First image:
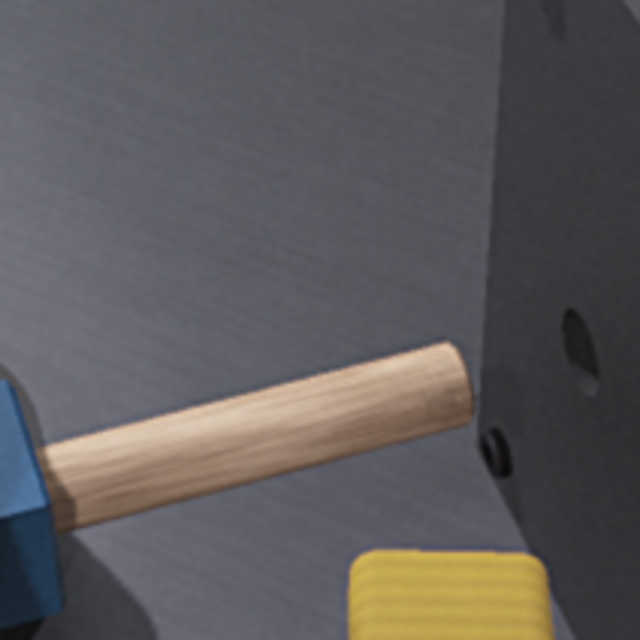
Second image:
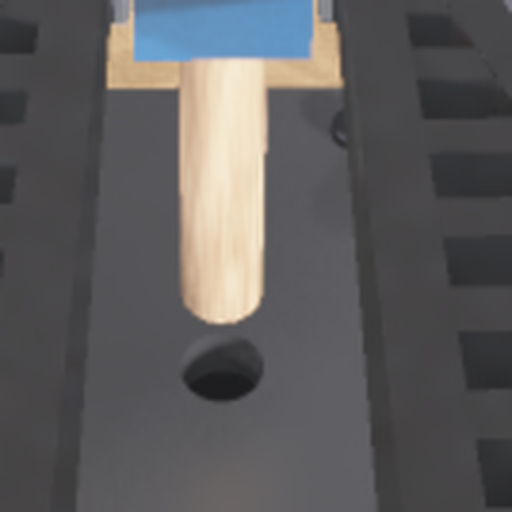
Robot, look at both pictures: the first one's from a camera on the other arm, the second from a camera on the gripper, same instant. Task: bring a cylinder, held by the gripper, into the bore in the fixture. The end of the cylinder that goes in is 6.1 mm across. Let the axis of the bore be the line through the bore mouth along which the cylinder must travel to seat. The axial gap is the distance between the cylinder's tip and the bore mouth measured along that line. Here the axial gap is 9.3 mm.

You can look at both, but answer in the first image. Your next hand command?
It's lined up and straight, so guide it straight in.
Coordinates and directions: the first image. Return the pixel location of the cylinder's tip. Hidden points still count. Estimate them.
[462, 382]
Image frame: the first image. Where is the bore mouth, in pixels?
[580, 351]
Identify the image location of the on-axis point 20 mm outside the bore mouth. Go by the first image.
[323, 419]
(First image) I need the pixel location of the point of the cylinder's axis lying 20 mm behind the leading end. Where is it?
[198, 452]
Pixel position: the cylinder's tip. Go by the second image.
[221, 293]
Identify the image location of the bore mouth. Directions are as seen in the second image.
[222, 367]
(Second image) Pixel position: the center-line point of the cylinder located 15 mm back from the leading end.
[222, 163]
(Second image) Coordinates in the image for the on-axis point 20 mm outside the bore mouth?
[221, 202]
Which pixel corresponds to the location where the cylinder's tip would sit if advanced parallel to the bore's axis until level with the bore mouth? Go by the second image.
[222, 367]
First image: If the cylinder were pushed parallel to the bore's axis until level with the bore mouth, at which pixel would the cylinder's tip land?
[580, 351]
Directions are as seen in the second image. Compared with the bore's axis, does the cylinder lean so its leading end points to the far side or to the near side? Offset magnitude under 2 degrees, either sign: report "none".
none
